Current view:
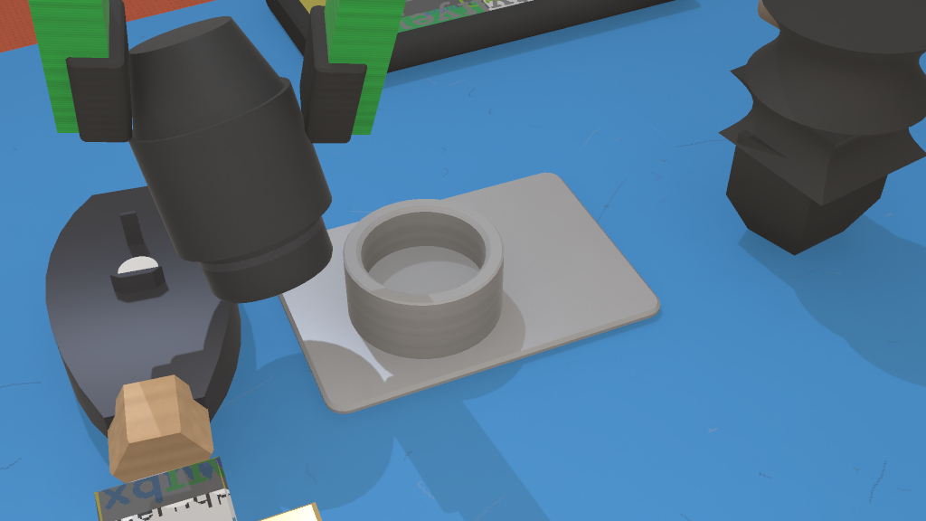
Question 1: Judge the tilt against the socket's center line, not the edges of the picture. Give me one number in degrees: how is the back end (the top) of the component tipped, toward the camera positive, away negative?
-20°

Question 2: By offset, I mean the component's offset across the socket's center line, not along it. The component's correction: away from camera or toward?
Away from the camera.

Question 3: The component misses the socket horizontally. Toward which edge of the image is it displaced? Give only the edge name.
left

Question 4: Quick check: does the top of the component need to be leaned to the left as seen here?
No.

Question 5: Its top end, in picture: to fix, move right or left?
right
